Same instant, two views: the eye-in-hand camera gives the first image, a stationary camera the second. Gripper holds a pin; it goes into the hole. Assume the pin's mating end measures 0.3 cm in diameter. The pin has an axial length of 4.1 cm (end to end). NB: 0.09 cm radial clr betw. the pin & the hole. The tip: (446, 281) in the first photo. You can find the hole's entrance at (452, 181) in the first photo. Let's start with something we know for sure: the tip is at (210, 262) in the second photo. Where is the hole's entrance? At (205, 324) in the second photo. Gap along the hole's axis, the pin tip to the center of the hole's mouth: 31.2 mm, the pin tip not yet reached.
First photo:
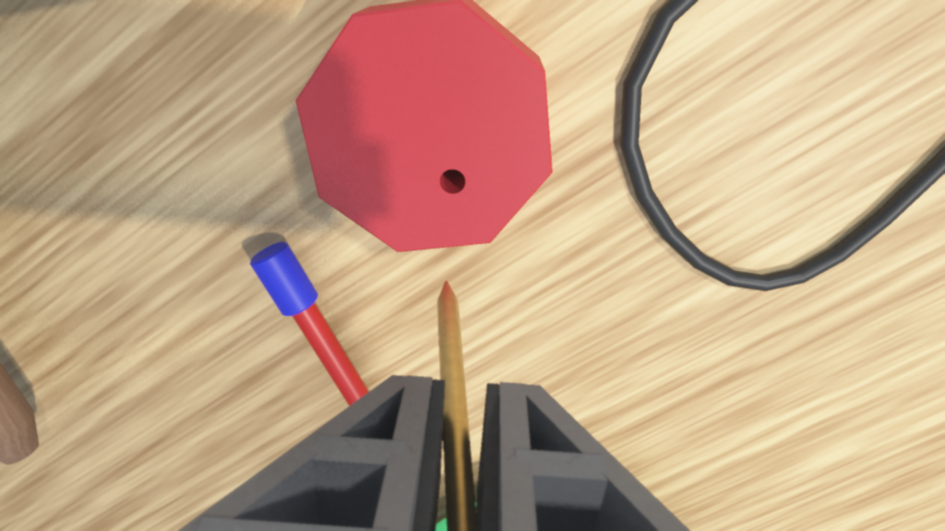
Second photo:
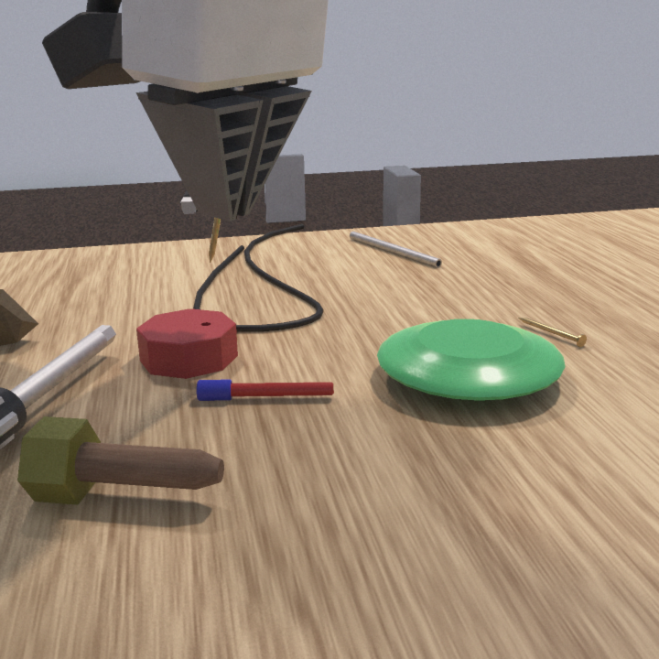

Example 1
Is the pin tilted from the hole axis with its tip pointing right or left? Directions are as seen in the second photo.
left
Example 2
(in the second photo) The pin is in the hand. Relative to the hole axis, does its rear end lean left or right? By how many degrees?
right, 13.0°
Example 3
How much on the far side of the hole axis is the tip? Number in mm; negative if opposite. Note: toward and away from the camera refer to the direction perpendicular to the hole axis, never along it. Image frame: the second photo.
-1.6
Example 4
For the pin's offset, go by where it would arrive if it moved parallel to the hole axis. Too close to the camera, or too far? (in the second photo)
Too close.
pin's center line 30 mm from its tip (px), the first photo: (457, 461)
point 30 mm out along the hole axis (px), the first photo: (439, 250)
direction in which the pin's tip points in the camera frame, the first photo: [-0.08, -0.60, 0.80]
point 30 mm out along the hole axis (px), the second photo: (201, 264)
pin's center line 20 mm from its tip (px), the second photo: (217, 221)
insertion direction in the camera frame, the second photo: [0.02, 0.93, 0.36]
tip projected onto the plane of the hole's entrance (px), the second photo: (214, 324)
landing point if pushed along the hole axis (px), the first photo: (458, 204)
